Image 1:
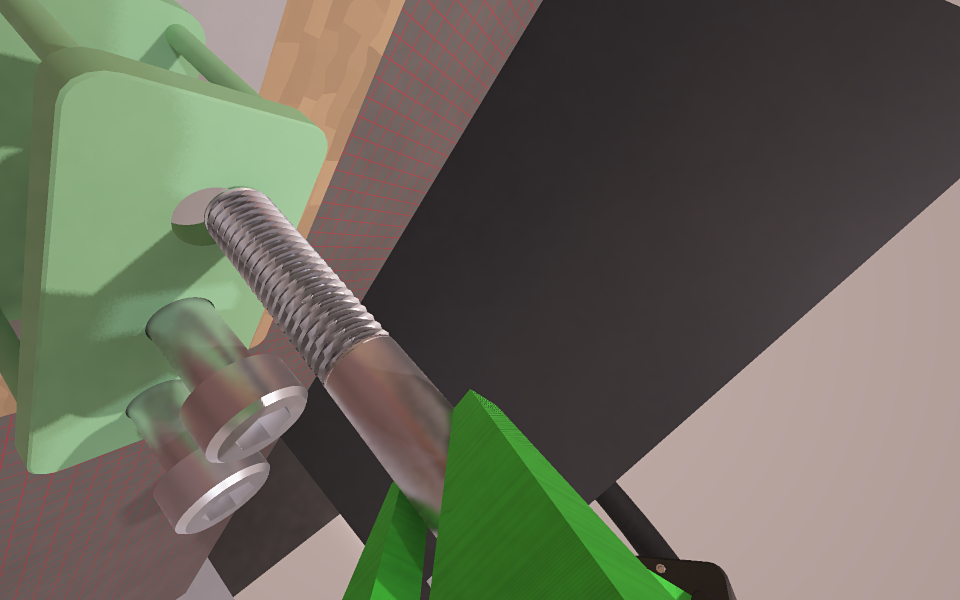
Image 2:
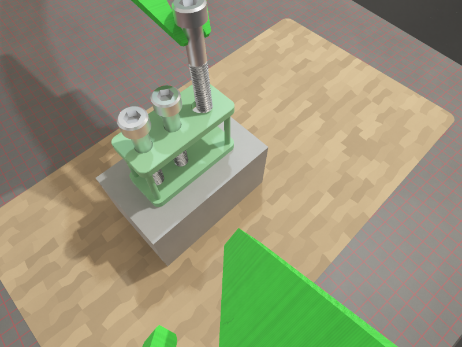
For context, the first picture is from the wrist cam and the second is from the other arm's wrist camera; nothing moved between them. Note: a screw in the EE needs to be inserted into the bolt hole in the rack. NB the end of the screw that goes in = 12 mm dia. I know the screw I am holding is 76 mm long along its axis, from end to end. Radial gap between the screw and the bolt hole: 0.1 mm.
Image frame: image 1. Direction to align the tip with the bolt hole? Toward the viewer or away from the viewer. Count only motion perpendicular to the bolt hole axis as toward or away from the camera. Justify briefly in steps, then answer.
Image 1: tip at (239, 214), bolt hole at (211, 217)
Image 2: tip at (204, 107), bolt hole at (199, 106)
Let g be the gap along the axis, d the offset away from image 1's camera, and s the offset to the right in image 1
s ≈ 3.8 mm
In image 1 it looks 1.8 mm out along the axis: 0.69 g + 0.72 d - 0.02 s = 1.8
In image 2 it looks -1.4 mm out along the axis: 0.67 g - 0.73 d - 0.11 s = -1.4
Solving: g = 0.7 mm, d = 2.0 mm
So: Toward
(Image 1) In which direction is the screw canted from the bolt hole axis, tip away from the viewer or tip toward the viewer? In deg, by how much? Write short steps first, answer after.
If it were straight, the screw would be seen about 45° from end-on
It's seen about 40° from end-on
Its tail end leans 45 - 40 = 5° toward the viewer, so its tip points away from the viewer
So: Away, 5°
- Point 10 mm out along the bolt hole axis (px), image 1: (243, 253)
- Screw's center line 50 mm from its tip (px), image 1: (407, 420)
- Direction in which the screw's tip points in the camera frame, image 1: [-0.68, -0.64, 0.36]
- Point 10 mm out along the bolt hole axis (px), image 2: (198, 96)
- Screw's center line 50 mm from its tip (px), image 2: (195, 44)
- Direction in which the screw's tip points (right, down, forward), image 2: [0.05, 0.57, 0.82]
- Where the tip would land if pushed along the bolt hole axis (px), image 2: (204, 108)
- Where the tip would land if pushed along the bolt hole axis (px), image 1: (237, 212)
